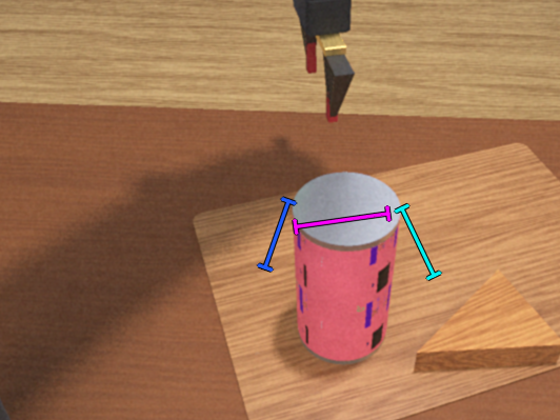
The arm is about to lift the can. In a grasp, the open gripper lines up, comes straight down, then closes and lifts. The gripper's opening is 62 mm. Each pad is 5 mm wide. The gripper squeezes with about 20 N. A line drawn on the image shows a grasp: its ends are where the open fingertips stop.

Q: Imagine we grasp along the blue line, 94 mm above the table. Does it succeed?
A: No.
